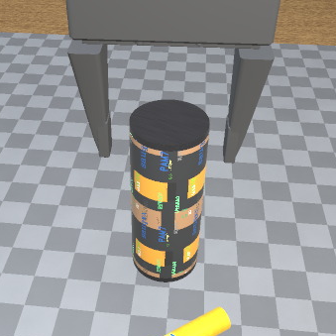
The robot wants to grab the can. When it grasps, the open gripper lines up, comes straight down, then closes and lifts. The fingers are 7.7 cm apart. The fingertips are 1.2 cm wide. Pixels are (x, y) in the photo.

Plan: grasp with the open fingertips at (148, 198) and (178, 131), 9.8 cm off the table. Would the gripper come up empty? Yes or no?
No
